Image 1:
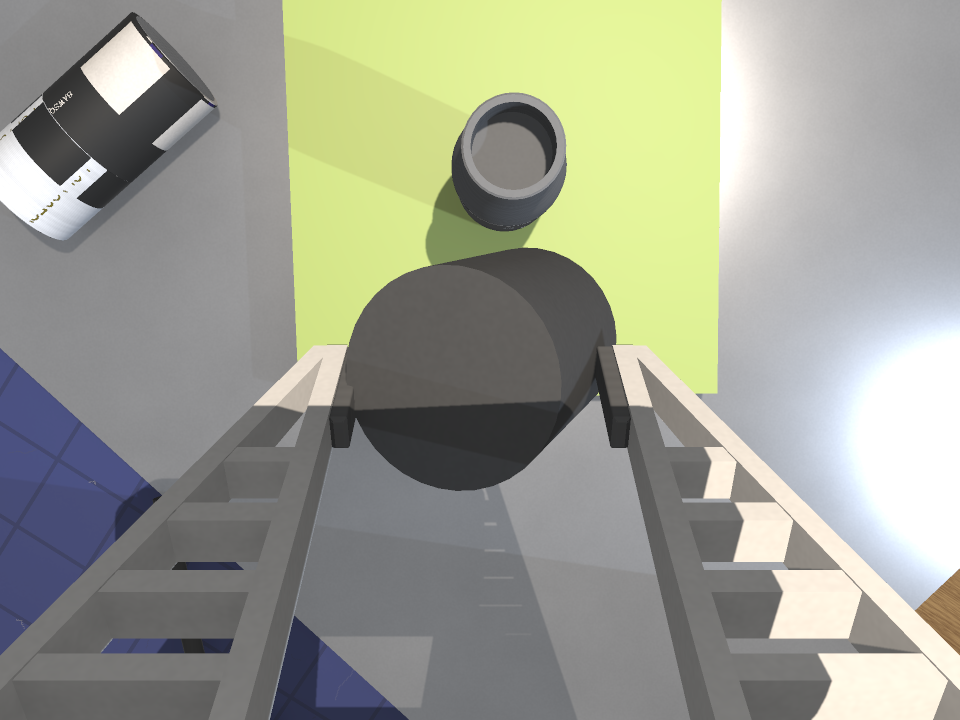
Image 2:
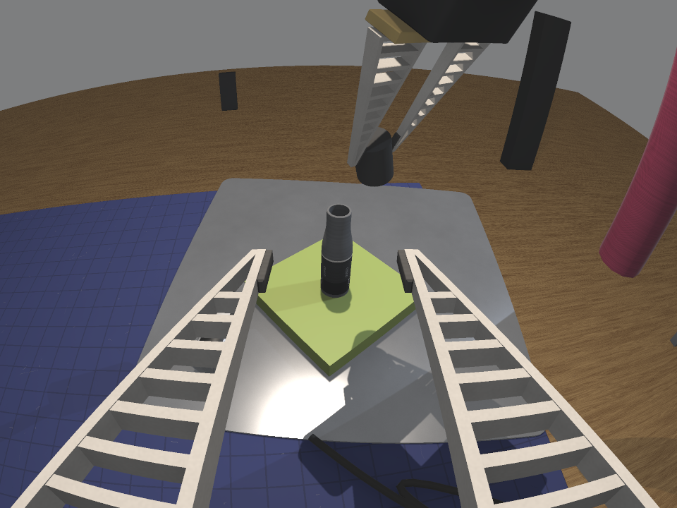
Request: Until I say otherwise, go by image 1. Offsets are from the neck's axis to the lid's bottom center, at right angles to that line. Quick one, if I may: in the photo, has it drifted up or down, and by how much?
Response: Down, 33 mm
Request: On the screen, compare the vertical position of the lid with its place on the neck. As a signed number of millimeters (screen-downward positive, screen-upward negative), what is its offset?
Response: +33 mm
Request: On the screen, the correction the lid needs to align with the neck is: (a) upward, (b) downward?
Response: (a) upward
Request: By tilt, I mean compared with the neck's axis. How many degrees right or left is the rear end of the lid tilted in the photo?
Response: 19° left.
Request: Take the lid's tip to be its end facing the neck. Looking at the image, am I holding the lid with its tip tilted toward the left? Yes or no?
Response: No
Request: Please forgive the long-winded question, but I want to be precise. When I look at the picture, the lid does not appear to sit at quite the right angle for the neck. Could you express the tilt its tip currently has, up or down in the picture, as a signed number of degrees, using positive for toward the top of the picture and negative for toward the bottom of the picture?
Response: +4°
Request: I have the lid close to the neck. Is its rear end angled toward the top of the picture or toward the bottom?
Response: Bottom
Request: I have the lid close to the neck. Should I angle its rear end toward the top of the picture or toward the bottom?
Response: Top
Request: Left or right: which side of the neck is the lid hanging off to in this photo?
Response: right
